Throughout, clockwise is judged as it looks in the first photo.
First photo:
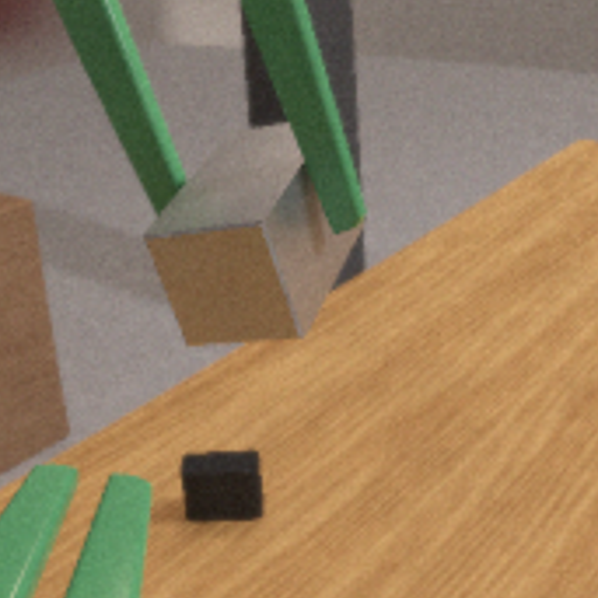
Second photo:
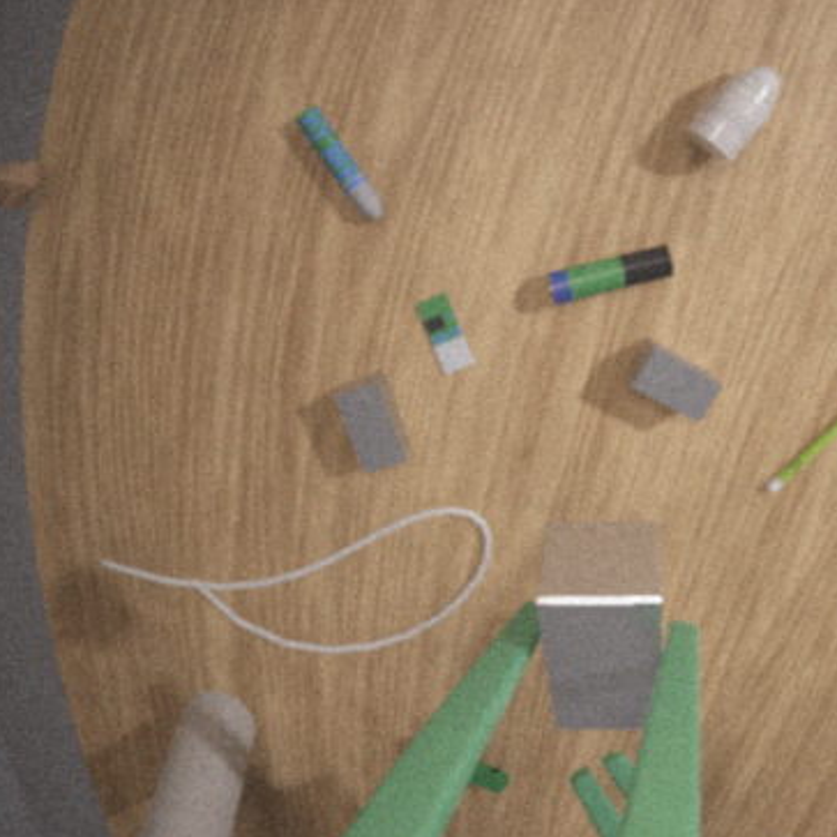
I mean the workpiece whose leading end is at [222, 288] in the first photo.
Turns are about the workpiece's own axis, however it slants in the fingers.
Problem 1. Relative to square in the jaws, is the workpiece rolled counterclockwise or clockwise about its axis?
Clockwise
